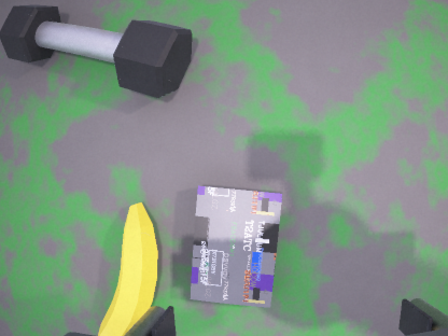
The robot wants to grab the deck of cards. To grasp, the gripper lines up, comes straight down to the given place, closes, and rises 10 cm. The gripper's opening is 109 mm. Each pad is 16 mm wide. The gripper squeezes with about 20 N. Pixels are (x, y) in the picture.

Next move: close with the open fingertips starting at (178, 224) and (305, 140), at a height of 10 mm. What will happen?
It slips out as the fingers close.
